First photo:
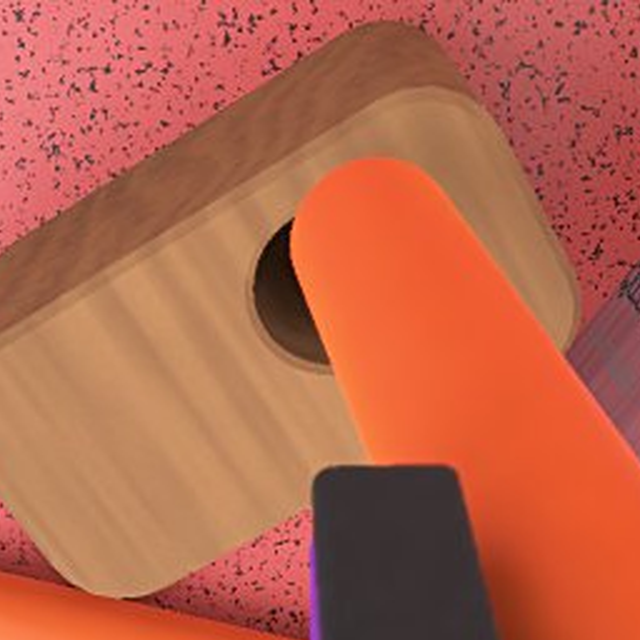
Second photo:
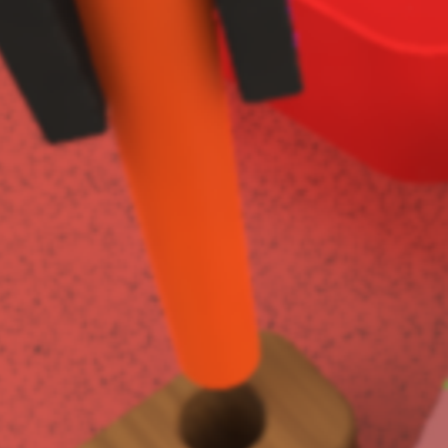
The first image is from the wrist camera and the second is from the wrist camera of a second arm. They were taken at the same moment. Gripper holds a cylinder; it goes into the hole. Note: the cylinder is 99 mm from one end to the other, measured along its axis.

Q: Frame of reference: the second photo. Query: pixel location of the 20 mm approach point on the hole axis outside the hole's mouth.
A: [205, 374]

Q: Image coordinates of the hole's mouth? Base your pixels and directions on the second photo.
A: [221, 419]

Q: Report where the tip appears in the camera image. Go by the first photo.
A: [372, 240]

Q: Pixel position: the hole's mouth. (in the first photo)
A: [337, 289]

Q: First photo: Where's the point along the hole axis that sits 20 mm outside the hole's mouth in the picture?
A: [354, 354]

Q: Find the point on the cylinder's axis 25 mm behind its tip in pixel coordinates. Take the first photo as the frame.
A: [419, 325]

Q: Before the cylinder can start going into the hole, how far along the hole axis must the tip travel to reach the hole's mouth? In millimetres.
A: 12 mm

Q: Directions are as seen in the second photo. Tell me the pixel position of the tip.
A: [218, 352]

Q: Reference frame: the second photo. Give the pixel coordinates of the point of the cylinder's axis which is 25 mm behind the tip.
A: [204, 284]

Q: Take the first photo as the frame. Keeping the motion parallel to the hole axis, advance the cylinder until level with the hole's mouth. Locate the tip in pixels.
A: [360, 207]

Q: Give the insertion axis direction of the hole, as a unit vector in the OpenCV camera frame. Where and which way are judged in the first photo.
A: [-0.04, -0.52, 0.86]

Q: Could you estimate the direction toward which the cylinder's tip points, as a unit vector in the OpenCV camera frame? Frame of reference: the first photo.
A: [-0.10, -0.52, 0.85]

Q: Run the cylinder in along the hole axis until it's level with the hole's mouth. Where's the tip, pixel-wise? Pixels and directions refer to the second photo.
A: [227, 379]

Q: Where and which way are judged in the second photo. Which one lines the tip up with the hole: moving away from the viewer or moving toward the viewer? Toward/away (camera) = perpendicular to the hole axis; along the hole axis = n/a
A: Toward

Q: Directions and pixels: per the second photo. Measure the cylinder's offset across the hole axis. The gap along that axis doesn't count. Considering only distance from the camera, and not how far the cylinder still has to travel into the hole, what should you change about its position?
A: Move it closer to the camera
